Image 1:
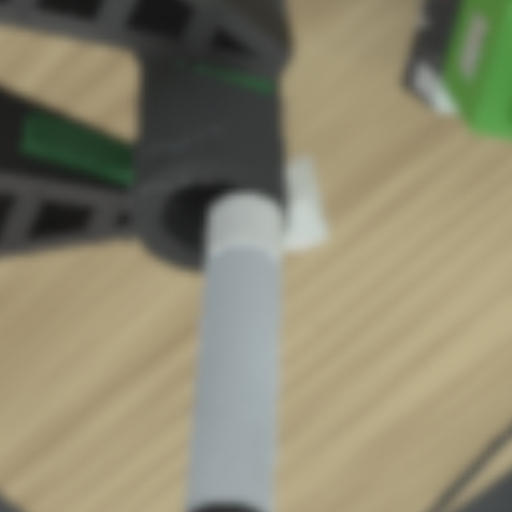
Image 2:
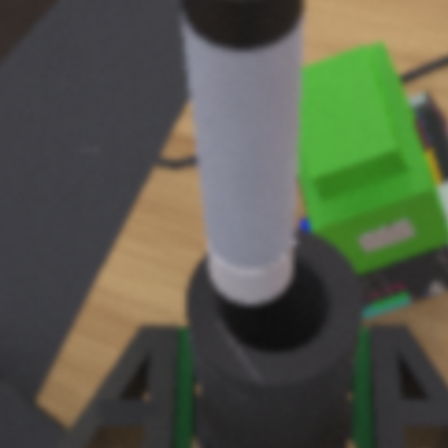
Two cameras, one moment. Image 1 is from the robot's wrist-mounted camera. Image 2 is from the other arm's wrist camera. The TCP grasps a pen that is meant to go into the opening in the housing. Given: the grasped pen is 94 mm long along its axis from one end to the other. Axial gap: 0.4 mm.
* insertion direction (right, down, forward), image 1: [0.01, -0.79, 0.62]
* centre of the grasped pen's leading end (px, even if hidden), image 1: [246, 216]

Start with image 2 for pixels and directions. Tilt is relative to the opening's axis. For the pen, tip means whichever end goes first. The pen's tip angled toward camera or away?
away

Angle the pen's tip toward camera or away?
toward

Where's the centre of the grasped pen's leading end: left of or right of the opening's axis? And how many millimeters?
left, 2.4 mm

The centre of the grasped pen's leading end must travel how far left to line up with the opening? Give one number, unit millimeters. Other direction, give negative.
-2.4

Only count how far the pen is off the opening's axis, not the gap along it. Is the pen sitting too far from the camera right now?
Yes

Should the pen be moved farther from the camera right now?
No
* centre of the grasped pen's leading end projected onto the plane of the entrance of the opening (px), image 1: [246, 214]
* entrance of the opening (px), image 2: [274, 301]
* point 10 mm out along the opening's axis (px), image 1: [210, 280]
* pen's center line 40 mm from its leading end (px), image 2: [244, 40]
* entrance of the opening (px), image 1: [210, 219]
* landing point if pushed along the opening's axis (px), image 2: [251, 270]
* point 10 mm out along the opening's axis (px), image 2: [274, 255]
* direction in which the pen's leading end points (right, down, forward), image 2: [0.00, 0.57, 0.82]
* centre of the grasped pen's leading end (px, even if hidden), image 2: [251, 269]

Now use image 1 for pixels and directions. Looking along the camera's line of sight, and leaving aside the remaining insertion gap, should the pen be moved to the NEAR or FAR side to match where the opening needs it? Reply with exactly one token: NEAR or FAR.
FAR
